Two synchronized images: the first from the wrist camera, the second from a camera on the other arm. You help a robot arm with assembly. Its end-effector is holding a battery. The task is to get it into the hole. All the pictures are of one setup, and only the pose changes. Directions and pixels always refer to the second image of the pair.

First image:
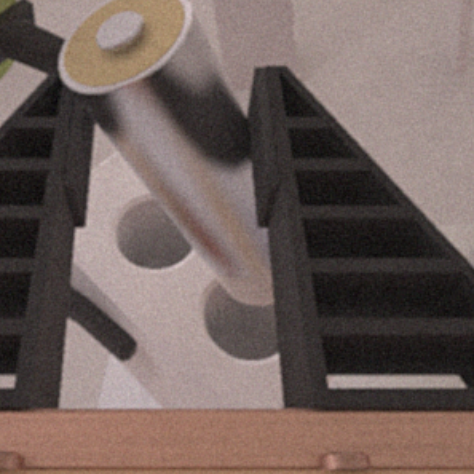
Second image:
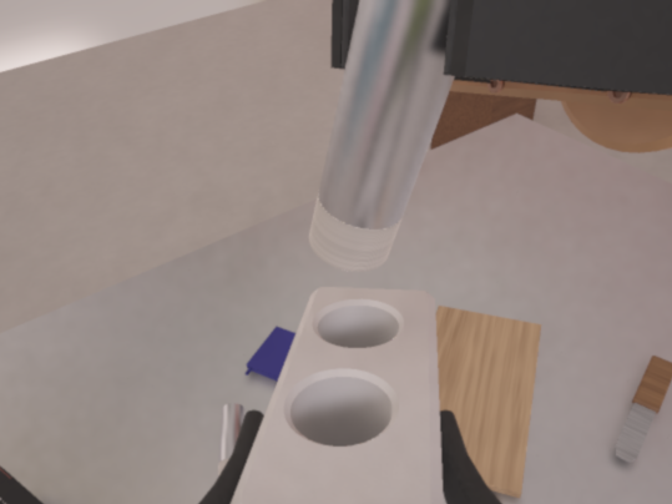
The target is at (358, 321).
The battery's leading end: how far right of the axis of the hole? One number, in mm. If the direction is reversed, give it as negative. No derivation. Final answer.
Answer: -2.0

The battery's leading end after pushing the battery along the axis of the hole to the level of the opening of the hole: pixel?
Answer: (350, 321)

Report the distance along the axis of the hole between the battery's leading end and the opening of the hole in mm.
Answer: 23.3 mm

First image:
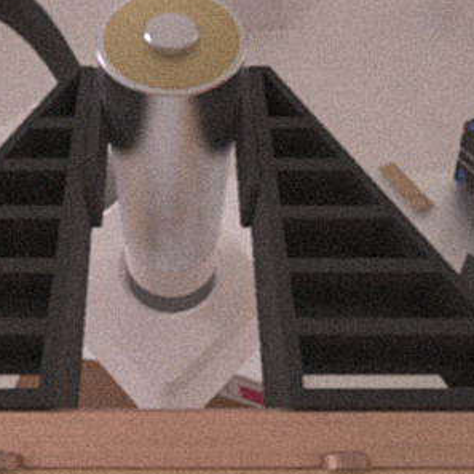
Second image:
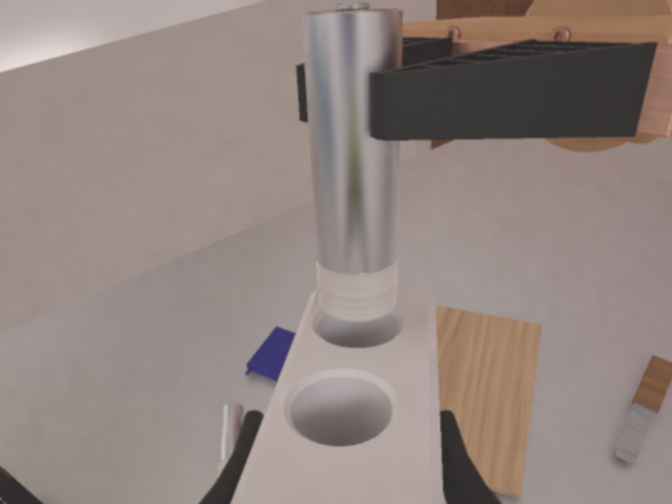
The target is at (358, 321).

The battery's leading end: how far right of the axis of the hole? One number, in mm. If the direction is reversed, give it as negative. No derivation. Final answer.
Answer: 0.0

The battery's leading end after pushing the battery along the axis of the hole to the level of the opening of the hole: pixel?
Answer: (358, 321)

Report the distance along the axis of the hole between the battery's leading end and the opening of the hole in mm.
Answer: 6.2 mm

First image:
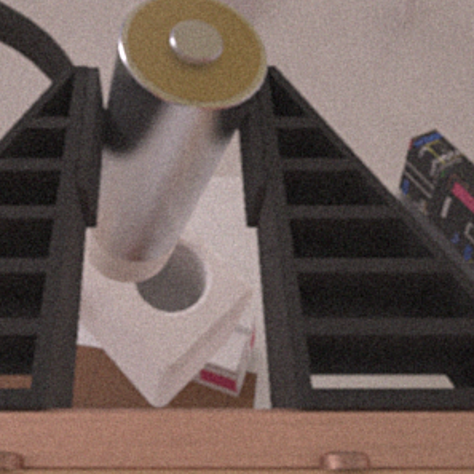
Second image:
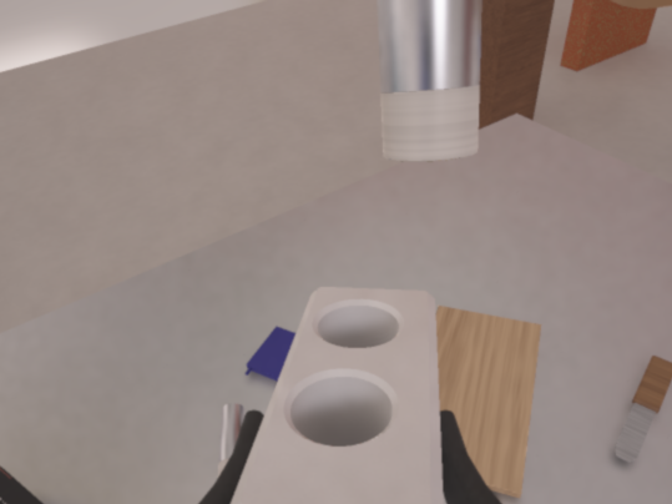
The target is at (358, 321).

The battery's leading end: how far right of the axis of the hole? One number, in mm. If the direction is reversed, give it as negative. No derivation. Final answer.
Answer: 17.2

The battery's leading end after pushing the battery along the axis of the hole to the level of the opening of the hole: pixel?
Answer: (420, 329)

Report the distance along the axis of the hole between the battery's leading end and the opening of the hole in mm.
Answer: 47.0 mm

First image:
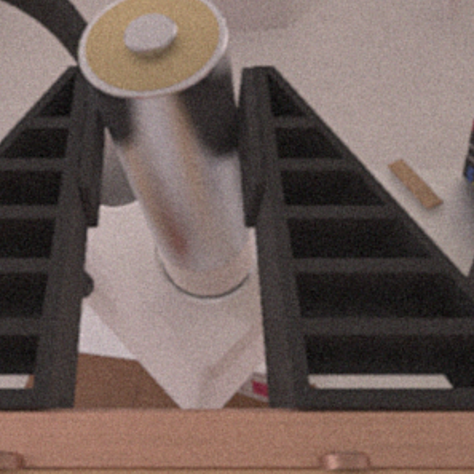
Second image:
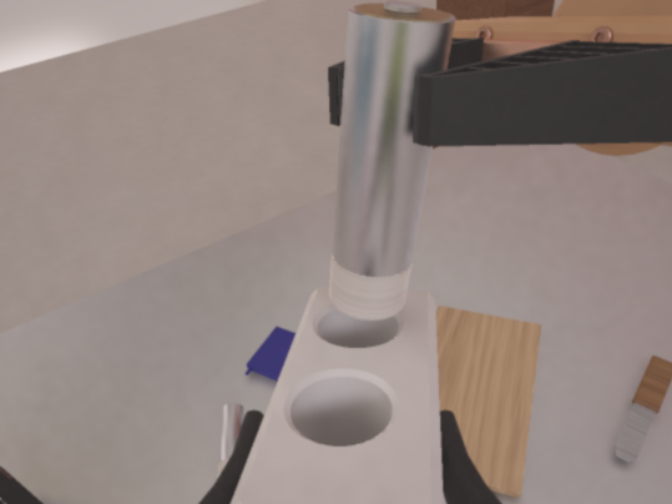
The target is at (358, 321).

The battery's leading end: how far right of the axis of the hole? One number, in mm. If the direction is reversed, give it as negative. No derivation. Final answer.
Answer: 2.6

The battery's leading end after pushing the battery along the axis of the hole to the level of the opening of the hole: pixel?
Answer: (367, 317)

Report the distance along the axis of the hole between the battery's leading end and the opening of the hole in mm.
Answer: 6.7 mm
